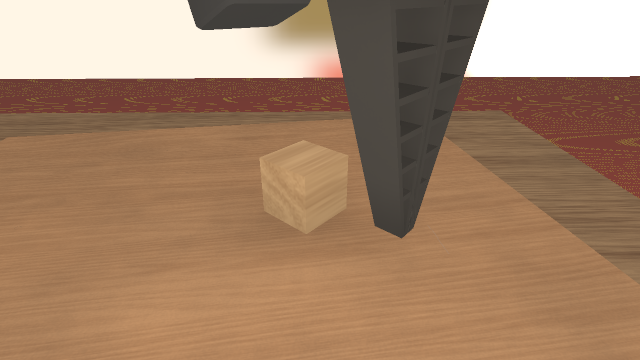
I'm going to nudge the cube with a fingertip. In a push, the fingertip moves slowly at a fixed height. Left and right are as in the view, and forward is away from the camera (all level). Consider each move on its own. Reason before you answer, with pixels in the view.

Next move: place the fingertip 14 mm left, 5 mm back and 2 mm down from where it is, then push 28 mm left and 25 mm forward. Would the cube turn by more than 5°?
Center of mass: (304, 184)
Path: (359, 240) to (292, 206)
Looking along the push, its line passes 13 mm left of the center of mass.
Pushing on the left turns it clockwise.
Answer: Yes

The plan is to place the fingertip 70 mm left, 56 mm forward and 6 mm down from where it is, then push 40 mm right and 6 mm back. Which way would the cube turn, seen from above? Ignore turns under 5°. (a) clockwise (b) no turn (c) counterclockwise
Center of mass: (304, 184)
Path: (247, 176) to (319, 182)
Looking along the push, its line passes 17 mm left of the center of mass.
Pushing on the left turns it clockwise.
Answer: a

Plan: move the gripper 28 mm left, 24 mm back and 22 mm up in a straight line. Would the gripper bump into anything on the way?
Path of the gripper's tip: (393, 227) to (326, 216)
Height above the table: 13 mm to 34 mm
Nothing is in the way.
Answer: No

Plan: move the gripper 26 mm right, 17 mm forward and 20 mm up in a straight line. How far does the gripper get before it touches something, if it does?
Path of the gripper's tip: (393, 227) to (453, 164)
Height above the table: 13 mm to 33 mm
Nothing is in the way.
Answer: All the way
